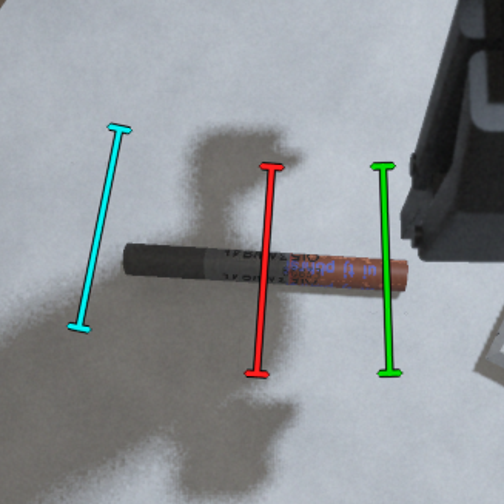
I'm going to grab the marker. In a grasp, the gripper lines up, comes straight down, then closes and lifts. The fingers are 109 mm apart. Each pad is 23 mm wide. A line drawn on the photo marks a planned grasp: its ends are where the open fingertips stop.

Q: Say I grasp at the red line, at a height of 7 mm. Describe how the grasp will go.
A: It's held firmly, and lifts cleanly.
